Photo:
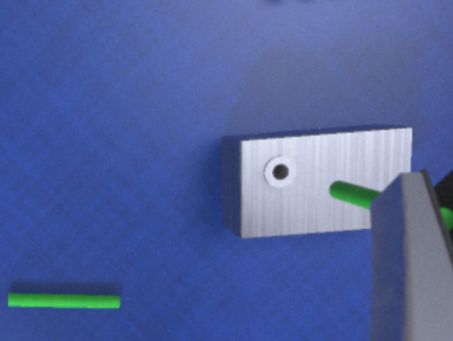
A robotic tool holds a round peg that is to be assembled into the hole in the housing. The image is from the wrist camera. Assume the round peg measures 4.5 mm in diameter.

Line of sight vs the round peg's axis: 27.5 deg
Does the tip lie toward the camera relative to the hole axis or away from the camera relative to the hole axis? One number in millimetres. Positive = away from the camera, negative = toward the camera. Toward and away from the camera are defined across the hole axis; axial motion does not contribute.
0.0
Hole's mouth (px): [280, 171]
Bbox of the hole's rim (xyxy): [272, 163, 288, 180]
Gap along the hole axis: 36.6 mm
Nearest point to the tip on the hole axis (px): [338, 189]
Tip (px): [338, 189]
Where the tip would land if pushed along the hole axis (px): [280, 171]
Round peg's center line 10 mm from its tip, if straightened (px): [359, 196]
